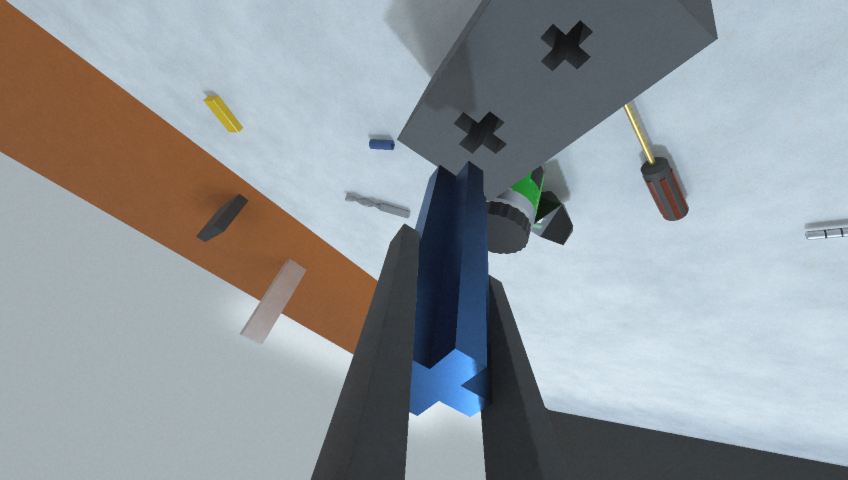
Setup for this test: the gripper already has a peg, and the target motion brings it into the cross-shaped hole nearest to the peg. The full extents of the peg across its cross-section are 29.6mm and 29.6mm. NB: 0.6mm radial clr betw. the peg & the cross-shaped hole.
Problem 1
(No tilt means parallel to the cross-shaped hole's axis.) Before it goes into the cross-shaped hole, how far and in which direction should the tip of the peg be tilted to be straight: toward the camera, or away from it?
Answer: 24.8° toward the camera
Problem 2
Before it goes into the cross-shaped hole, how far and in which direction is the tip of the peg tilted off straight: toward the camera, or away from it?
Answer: 24.8° away from the camera
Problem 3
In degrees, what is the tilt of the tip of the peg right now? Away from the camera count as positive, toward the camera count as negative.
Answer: +24.8°
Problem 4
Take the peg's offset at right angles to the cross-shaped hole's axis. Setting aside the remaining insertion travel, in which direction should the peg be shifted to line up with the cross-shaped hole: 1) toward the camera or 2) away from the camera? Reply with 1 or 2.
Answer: 1
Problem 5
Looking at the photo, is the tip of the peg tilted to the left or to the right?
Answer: To the left.
